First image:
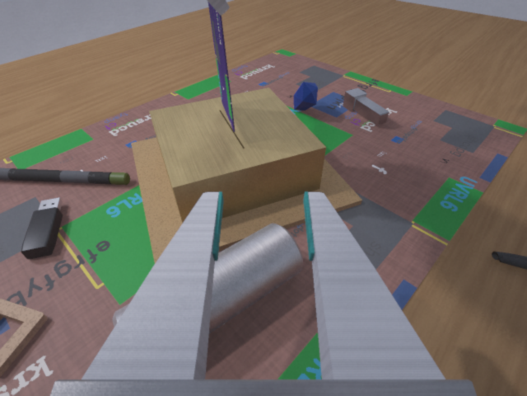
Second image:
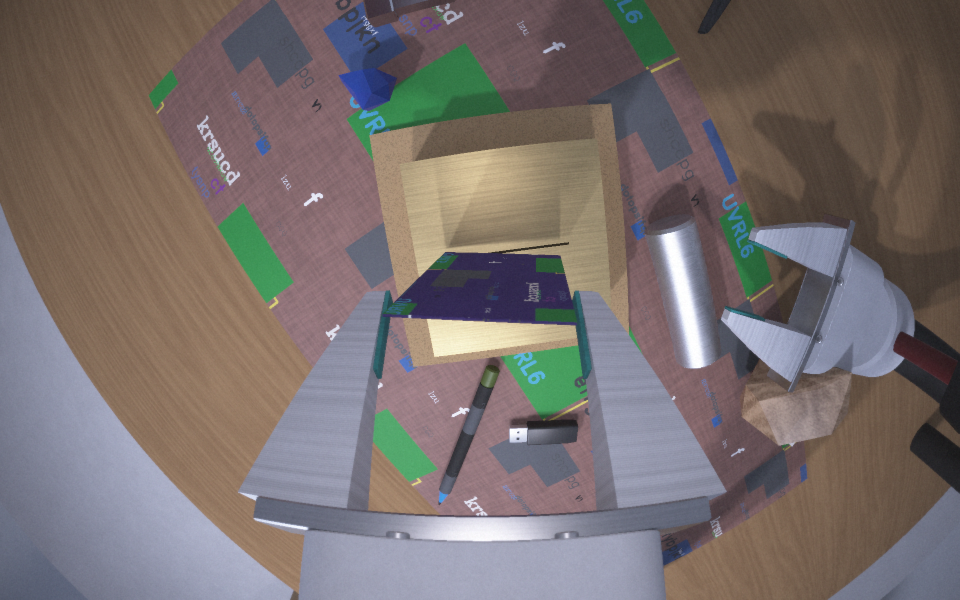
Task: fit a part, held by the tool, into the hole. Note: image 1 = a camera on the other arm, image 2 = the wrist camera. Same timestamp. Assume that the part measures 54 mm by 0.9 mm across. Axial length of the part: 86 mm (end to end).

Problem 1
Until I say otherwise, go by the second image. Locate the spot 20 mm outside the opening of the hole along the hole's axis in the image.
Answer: (516, 259)
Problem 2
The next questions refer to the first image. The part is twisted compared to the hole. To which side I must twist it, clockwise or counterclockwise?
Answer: Counterclockwise
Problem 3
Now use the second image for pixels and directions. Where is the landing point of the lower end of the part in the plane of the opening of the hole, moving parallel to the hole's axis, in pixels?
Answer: (501, 251)
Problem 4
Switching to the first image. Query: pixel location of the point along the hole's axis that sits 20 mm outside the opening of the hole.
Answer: (228, 101)
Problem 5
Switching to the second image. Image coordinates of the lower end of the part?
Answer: (502, 254)
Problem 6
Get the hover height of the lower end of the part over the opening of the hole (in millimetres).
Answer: 6.1
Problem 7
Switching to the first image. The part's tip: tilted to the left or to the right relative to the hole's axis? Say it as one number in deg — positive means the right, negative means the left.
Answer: +2
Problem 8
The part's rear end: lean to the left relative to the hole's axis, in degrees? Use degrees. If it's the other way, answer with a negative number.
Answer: +2
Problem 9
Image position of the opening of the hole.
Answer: (230, 127)
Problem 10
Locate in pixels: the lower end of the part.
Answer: (227, 116)
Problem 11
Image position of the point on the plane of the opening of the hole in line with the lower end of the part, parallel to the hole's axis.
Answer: (228, 123)
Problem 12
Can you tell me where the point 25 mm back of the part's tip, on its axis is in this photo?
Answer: (223, 79)
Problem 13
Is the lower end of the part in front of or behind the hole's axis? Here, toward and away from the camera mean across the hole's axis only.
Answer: Behind
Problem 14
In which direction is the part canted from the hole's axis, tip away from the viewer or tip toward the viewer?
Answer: Toward
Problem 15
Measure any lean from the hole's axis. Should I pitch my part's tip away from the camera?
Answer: Yes.
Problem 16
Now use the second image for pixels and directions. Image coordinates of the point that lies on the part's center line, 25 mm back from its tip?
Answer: (497, 266)
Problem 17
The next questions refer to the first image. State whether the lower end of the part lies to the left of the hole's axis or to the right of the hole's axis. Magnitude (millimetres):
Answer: 1.3 mm left
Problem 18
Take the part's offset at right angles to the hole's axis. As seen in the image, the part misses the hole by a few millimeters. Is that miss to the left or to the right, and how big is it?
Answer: To the left, 1.3 mm
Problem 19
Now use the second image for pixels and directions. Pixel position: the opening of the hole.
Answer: (513, 250)
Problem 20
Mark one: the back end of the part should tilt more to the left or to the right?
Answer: right
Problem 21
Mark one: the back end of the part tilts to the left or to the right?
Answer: left
